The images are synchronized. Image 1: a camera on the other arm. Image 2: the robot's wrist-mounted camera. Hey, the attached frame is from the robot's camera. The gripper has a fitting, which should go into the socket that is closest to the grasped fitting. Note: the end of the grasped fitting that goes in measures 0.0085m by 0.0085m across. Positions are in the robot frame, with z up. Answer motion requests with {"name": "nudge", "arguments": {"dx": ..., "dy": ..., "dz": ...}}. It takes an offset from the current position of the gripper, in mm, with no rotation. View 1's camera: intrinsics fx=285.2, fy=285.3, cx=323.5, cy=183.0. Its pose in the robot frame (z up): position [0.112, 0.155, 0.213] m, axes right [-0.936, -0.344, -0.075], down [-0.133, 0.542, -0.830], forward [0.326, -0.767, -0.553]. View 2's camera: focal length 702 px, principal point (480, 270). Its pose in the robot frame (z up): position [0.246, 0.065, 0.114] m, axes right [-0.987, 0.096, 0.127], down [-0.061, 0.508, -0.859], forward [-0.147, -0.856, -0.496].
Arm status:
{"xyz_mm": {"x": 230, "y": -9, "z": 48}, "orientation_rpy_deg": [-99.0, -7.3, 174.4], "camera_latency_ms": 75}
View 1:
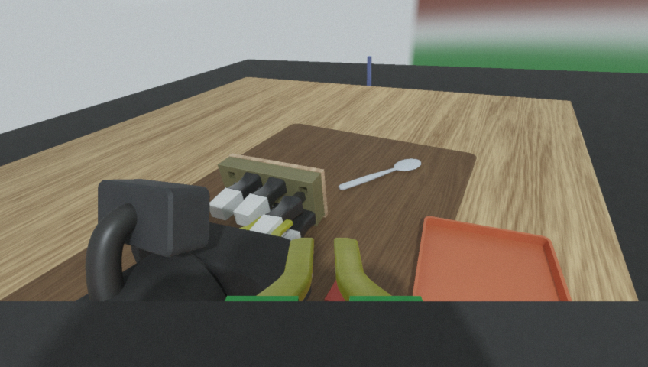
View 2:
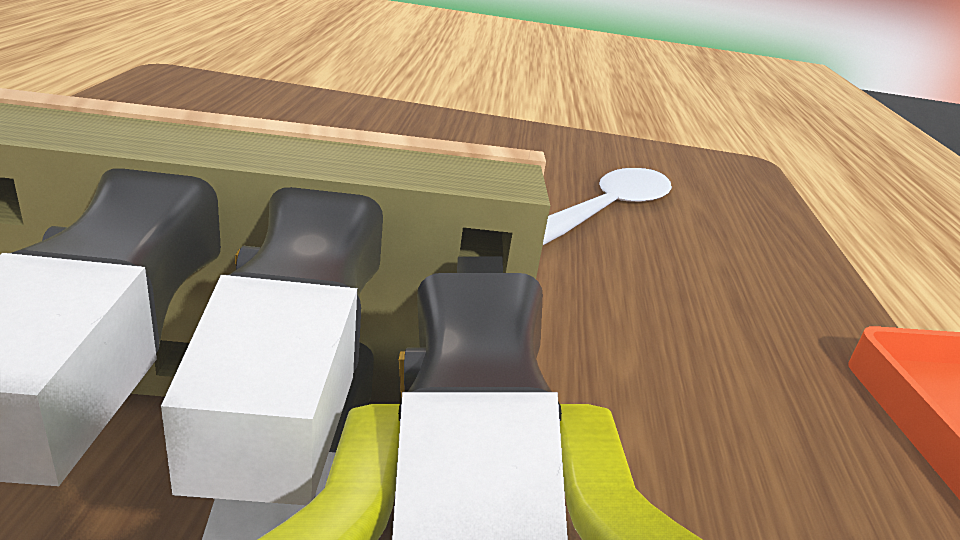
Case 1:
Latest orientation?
[-99.0, -7.3, 174.4]
